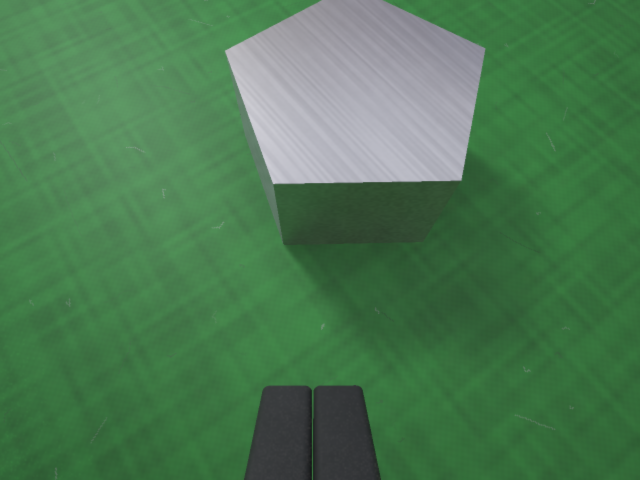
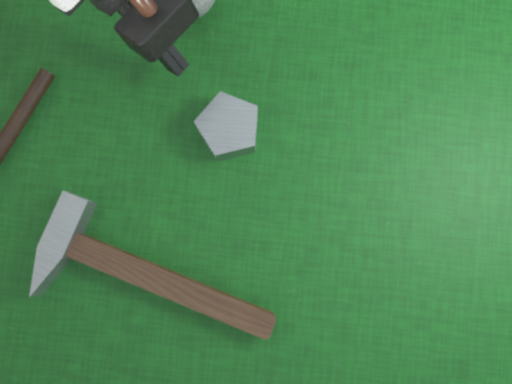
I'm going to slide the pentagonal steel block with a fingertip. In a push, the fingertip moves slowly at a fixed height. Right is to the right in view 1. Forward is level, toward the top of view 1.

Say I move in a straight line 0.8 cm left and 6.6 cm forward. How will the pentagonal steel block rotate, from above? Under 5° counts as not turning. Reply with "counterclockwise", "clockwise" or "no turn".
clockwise

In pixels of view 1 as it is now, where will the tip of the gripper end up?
(278, 132)

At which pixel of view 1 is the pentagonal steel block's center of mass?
(352, 127)

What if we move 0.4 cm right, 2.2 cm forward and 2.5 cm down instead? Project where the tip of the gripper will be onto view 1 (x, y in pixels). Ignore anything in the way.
(327, 338)

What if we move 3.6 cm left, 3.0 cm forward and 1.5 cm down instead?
(159, 297)

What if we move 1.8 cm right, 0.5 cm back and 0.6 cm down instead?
(408, 470)
